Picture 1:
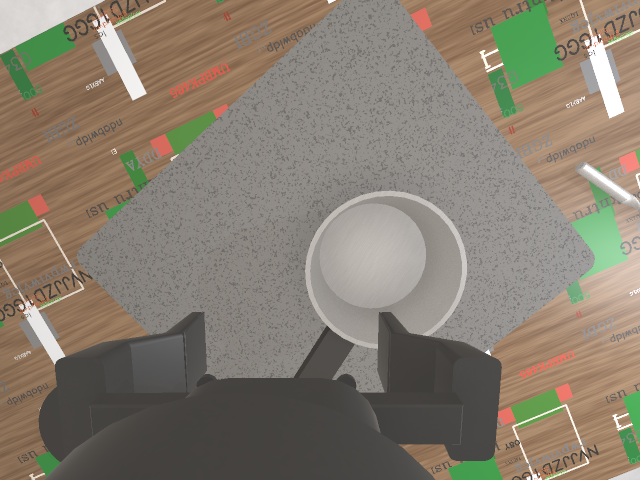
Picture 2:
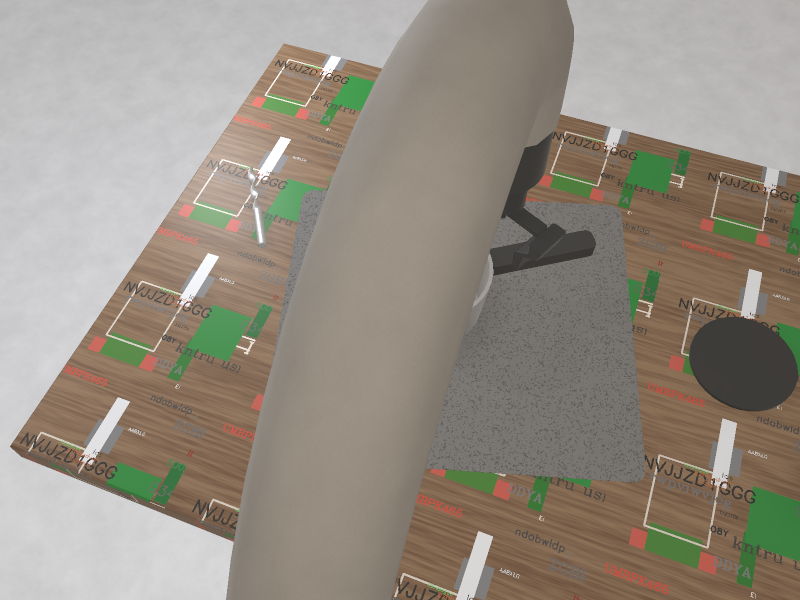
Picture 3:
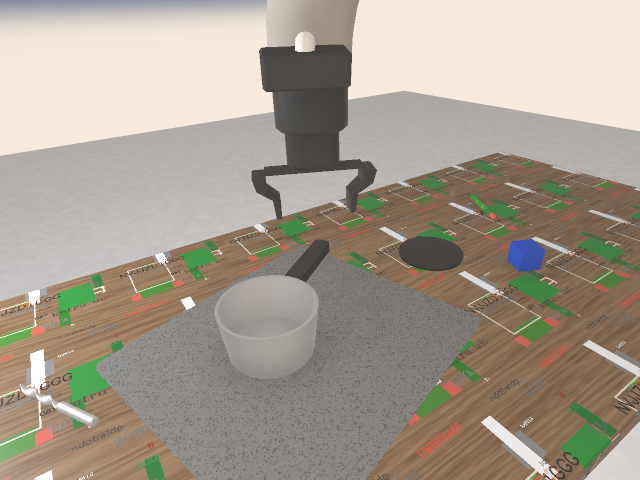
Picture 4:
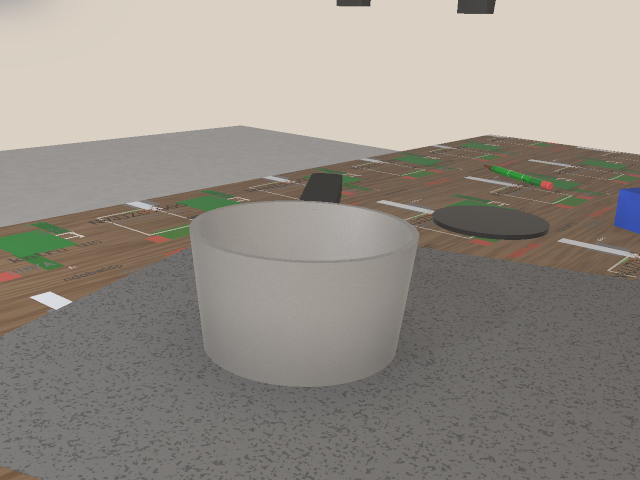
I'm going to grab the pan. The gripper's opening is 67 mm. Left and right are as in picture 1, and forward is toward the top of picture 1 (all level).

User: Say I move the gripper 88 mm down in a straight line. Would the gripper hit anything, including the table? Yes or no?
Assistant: No
